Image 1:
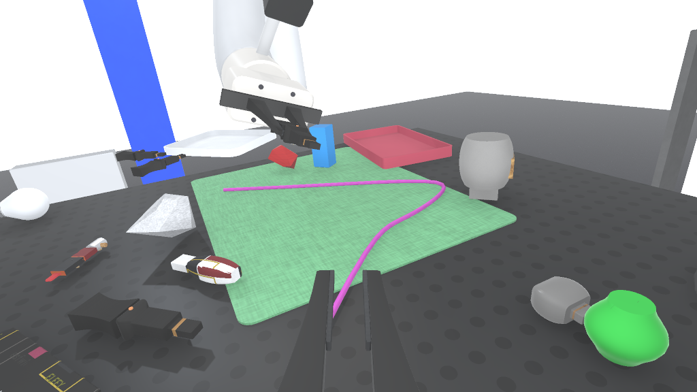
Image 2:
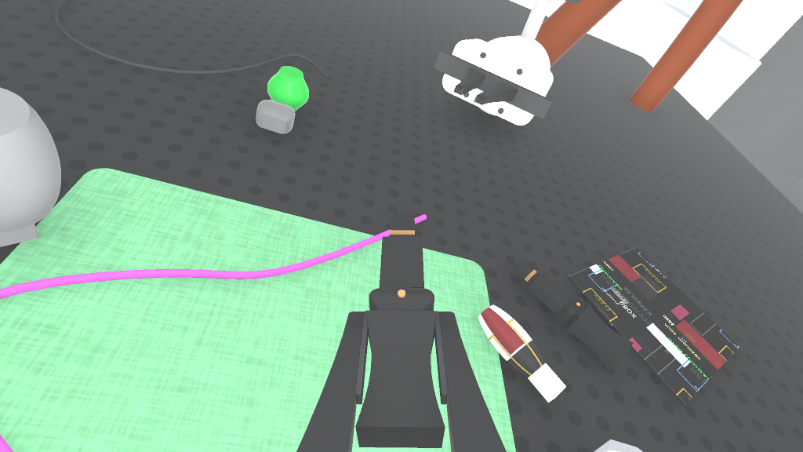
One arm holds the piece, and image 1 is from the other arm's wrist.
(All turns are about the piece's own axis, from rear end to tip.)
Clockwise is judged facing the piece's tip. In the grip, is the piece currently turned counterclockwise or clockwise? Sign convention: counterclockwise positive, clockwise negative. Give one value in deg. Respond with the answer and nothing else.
0.0
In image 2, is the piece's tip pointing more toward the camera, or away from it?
Away
